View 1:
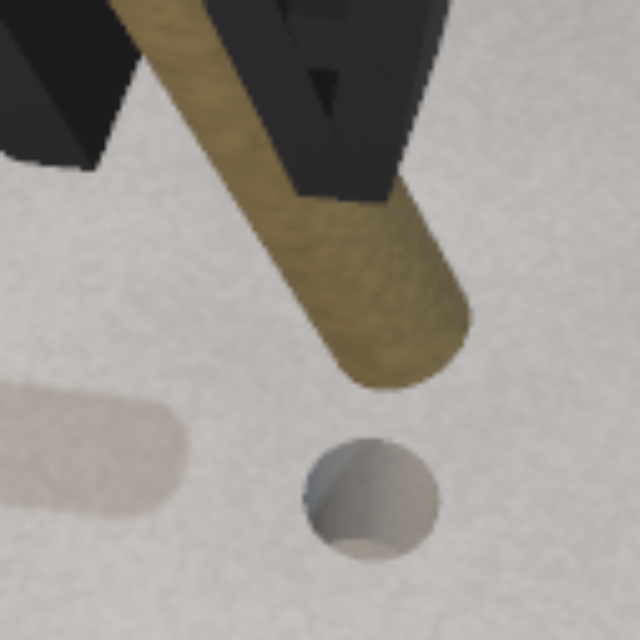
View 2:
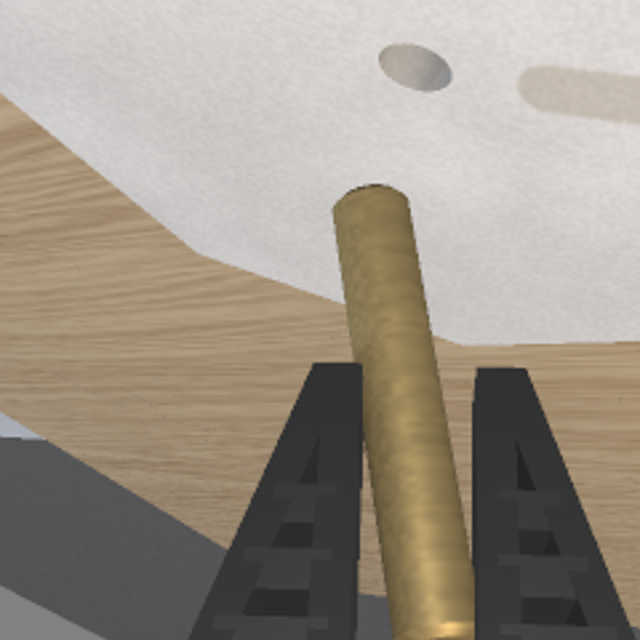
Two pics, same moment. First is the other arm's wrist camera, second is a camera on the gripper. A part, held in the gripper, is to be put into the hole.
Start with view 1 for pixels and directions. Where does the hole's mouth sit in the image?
(371, 499)
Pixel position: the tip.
(407, 339)
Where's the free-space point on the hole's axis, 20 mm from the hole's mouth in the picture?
(398, 311)
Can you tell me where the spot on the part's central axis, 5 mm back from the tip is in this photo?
(372, 279)
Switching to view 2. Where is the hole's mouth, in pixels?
(415, 68)
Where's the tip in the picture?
(369, 199)
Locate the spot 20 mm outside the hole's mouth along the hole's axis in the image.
(352, 244)
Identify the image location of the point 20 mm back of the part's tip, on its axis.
(401, 403)
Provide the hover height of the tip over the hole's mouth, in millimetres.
14.0
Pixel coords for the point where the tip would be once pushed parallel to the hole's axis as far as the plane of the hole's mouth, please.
(411, 79)
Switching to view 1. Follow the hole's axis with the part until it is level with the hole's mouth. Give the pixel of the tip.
(388, 467)
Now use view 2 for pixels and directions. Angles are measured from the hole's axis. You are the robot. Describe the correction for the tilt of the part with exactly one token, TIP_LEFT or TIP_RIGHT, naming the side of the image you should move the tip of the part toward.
TIP_RIGHT
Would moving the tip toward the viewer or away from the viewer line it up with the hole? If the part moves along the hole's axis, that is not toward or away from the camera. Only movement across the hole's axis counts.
toward
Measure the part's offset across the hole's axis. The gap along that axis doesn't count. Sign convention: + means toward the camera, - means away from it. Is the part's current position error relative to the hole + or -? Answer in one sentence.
The error is -.
